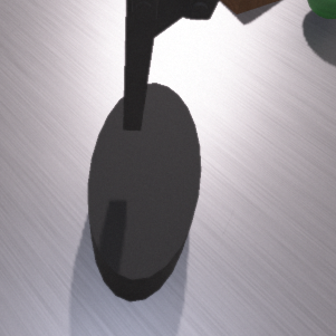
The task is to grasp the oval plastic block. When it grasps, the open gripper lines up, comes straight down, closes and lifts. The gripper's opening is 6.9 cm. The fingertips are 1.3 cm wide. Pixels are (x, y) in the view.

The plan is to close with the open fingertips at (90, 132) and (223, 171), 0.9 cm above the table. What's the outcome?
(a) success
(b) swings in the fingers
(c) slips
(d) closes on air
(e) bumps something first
a
